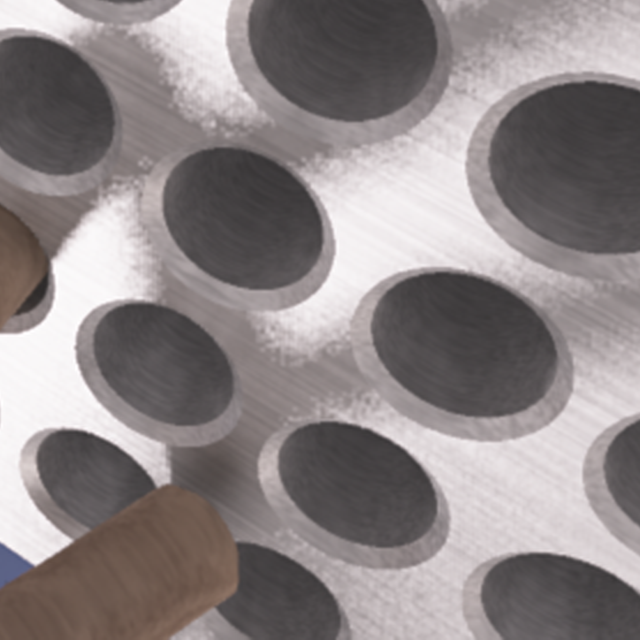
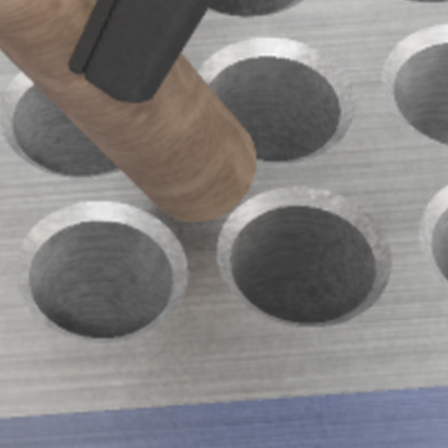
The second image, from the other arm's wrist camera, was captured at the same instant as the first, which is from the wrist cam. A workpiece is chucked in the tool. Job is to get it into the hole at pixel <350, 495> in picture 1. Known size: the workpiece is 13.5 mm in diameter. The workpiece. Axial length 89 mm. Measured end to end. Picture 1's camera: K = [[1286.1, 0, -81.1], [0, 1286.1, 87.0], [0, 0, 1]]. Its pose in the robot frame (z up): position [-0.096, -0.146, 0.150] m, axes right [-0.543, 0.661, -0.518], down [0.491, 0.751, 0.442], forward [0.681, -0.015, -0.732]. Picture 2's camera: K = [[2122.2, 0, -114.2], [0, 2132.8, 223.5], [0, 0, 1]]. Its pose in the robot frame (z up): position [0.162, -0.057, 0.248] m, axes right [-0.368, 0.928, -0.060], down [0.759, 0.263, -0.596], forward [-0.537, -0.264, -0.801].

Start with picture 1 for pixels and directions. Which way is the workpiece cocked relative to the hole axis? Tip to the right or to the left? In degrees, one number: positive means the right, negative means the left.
25

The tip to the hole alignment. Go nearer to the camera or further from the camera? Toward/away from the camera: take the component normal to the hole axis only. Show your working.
Picture 1: tip at (208, 530), hole at (350, 495)
Picture 2: tip at (205, 173), hole at (272, 99)
Let g be the gap along the axis, d the offset away from picture 1's camera, and s the offset to the right in picture 1
s ≈ -11.7 mm
In picture 1 it looks 10.4 mm out along the axis: 0.72 g + 0.69 d + 0.04 s = 10.4
In picture 2 it looks -9.5 mm out along the axis: 0.65 g - 0.71 d + 0.28 s = -9.5
Solving: g = 3.6 mm, d = 12.0 mm
Final answer: nearer

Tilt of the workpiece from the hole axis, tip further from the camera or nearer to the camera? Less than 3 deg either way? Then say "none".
nearer
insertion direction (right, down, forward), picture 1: [0.52, -0.44, 0.73]
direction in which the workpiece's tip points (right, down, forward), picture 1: [0.84, -0.36, 0.40]
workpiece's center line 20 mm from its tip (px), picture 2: (148, 110)
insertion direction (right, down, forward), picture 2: [0.06, 0.60, 0.80]
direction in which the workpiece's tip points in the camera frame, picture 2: [0.44, 0.33, 0.83]
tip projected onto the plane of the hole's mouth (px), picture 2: (204, 191)
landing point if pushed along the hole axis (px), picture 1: (219, 509)
